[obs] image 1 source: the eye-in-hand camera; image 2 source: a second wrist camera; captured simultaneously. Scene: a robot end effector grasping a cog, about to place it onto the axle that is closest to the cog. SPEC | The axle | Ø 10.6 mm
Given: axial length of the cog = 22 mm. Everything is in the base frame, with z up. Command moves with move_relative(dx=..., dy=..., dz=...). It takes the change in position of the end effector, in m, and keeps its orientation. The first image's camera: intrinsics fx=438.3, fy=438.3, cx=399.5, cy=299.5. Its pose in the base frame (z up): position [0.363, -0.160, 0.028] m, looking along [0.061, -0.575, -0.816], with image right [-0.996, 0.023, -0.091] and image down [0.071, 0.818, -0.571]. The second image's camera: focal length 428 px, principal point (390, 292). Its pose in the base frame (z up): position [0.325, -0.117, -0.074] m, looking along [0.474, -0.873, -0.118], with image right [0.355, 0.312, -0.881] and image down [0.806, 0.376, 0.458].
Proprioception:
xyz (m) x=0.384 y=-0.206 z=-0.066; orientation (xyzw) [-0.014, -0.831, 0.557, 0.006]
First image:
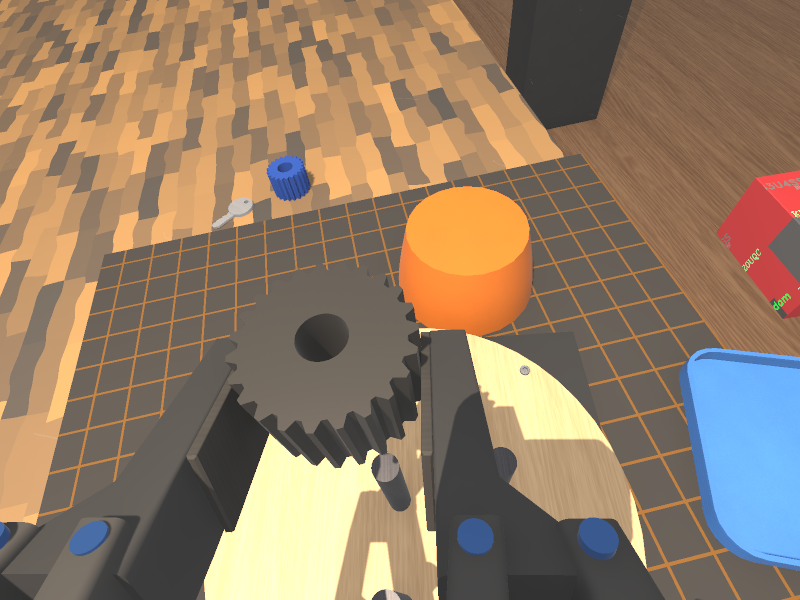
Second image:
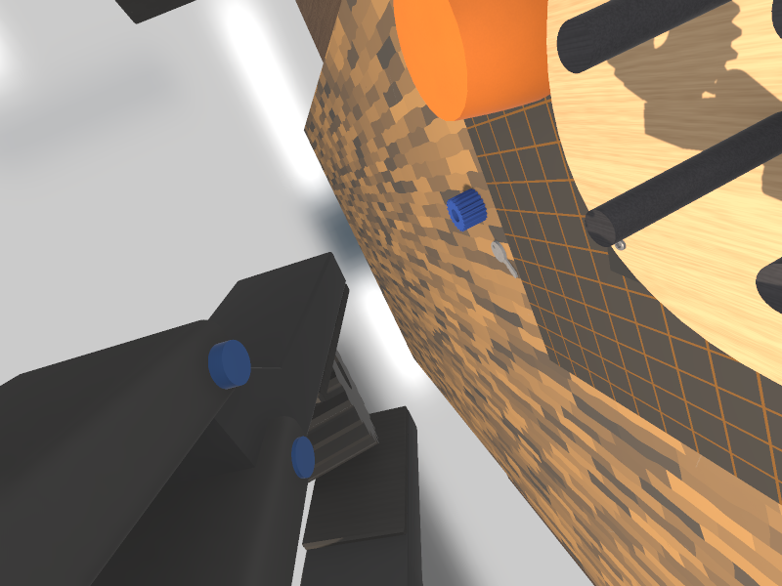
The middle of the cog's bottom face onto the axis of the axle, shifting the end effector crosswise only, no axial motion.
move_relative(dx=-0.001, dy=0.000, dz=0.000)
